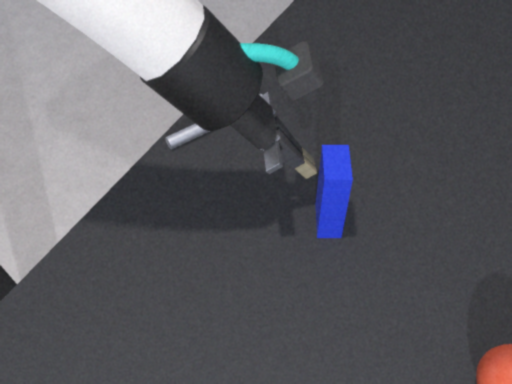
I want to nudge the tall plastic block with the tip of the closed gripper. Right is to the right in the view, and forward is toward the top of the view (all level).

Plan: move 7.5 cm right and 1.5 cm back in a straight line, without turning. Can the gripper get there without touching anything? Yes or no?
No
